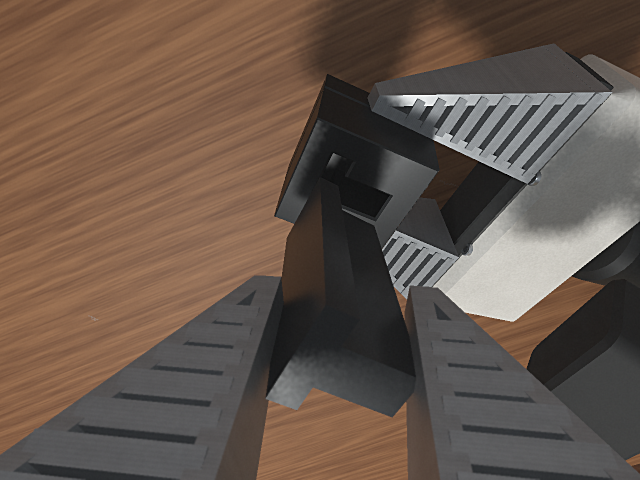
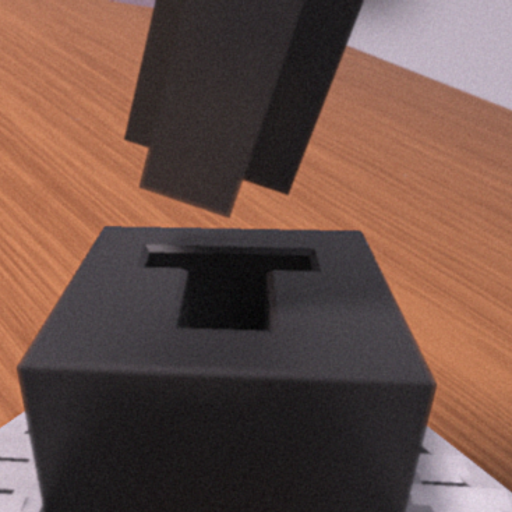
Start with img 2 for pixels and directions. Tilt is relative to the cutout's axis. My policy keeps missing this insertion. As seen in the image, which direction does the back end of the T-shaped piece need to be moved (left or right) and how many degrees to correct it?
Left, 16.8 degrees

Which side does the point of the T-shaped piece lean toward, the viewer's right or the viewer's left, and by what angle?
The viewer's left, 16.8°

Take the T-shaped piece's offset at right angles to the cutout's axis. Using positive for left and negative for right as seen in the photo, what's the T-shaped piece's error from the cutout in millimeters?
+3 mm

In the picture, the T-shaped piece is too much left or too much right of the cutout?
Too much left

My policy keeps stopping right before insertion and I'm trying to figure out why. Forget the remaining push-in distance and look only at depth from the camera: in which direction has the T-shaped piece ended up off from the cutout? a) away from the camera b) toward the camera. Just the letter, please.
a
